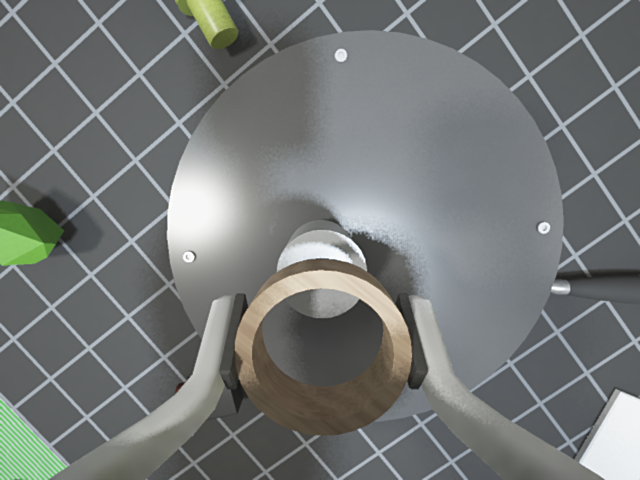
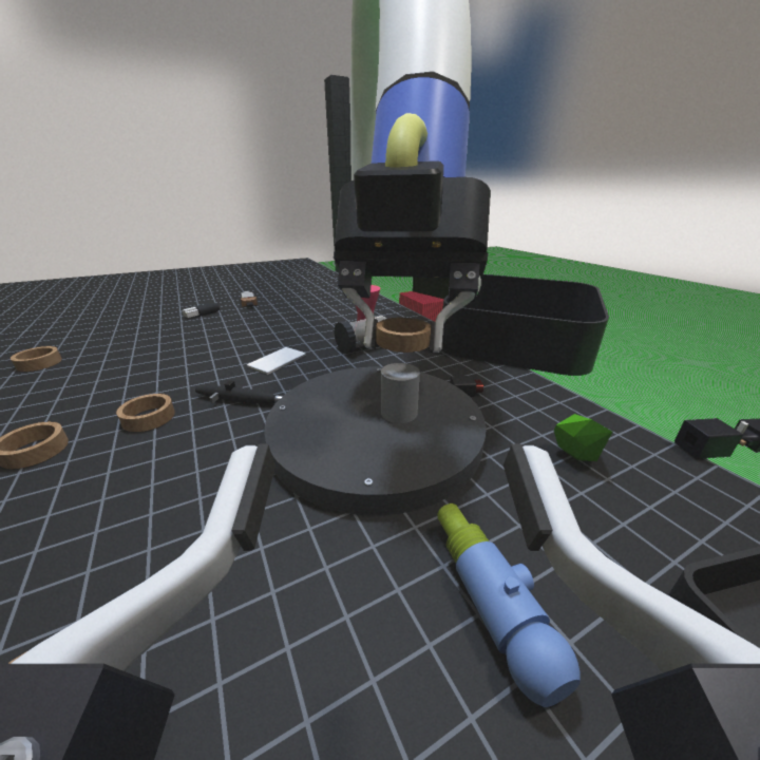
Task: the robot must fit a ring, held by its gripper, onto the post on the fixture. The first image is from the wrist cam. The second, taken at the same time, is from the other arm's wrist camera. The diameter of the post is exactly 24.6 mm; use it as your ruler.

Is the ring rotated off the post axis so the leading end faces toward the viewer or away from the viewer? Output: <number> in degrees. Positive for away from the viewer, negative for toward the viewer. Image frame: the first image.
-1.1
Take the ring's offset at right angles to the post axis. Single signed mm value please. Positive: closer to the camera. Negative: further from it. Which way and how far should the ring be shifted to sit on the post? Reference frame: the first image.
8.7
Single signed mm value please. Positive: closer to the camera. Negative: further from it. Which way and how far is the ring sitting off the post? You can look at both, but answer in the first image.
-8.7
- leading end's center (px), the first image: (322, 331)
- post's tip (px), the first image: (321, 274)
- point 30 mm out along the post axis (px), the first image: (323, 317)
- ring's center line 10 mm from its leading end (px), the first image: (322, 354)
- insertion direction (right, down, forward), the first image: [0.02, -0.13, 0.99]
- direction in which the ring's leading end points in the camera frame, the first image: [0.03, -0.15, 0.99]
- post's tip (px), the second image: (400, 371)
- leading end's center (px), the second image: (402, 342)
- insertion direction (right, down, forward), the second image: [0.00, 0.88, 0.47]
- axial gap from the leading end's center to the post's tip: 16.4 mm
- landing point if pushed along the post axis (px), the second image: (402, 365)
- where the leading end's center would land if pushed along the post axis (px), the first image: (321, 305)
